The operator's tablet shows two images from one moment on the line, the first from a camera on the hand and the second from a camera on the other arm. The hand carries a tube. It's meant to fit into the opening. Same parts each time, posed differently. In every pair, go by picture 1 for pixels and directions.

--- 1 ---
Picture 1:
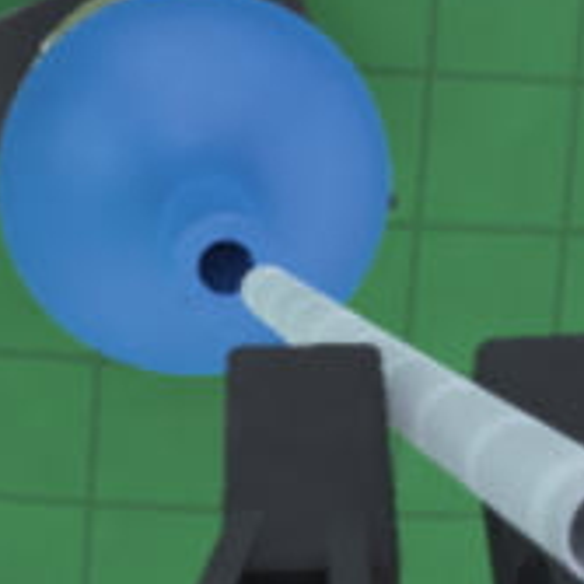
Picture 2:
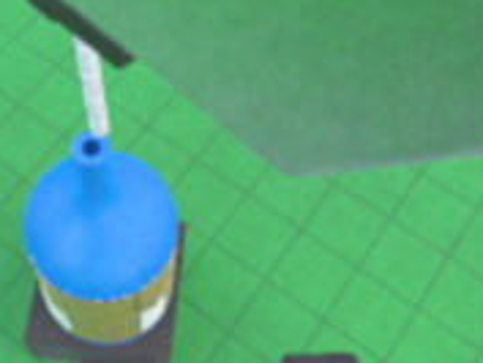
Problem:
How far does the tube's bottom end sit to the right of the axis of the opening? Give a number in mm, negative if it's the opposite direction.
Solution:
4
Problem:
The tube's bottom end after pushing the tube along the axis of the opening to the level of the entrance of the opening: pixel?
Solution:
[259, 276]

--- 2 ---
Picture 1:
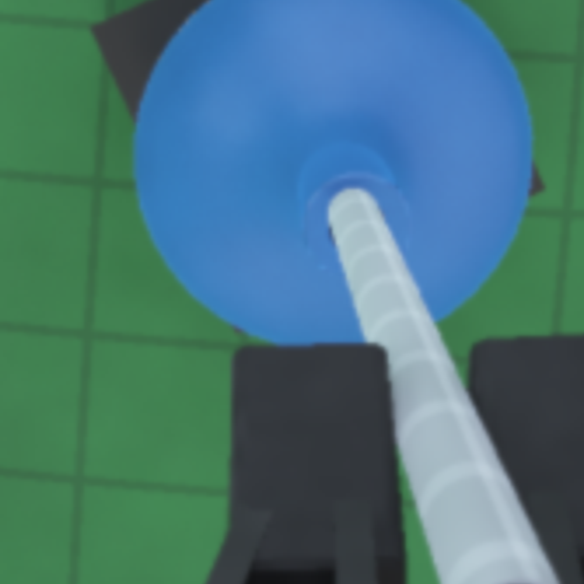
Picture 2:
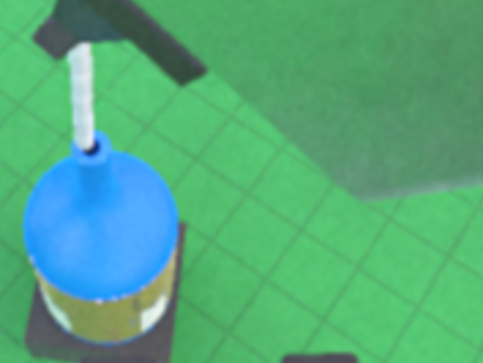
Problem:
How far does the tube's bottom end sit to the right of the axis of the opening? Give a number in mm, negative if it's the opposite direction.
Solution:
-1
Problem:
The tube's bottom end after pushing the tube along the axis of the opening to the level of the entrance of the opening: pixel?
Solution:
[351, 209]

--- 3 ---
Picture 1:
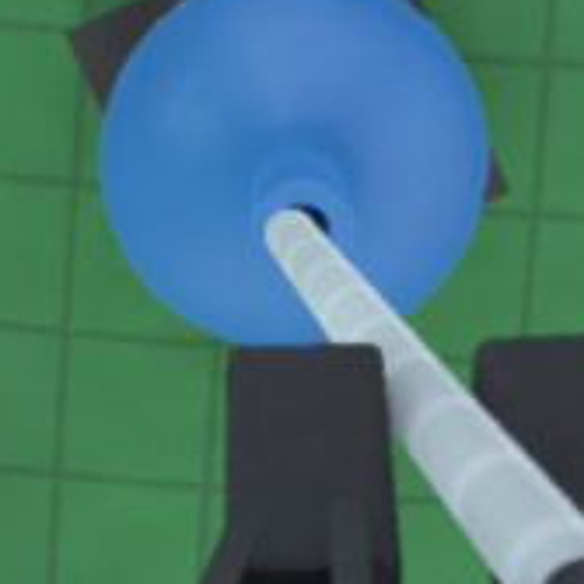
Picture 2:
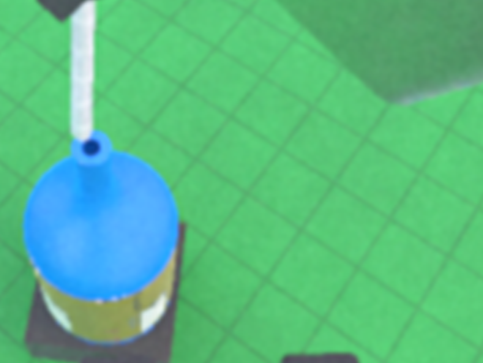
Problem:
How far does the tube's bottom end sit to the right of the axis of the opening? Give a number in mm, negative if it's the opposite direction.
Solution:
-2
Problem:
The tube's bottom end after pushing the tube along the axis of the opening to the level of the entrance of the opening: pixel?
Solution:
[288, 217]
